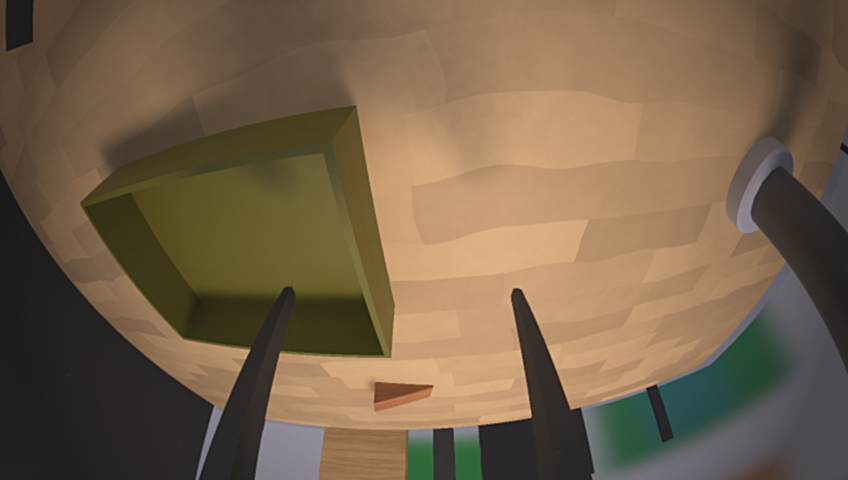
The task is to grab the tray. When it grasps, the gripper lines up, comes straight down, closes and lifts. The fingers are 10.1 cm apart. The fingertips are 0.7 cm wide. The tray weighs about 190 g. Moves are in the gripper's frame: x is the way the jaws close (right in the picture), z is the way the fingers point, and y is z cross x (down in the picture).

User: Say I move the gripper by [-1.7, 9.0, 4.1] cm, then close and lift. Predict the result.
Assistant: A finger hits the tray on the way in.

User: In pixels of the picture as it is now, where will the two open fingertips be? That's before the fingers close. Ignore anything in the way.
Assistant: [323, 323] and [453, 326]

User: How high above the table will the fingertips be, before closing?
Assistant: 1.9 cm
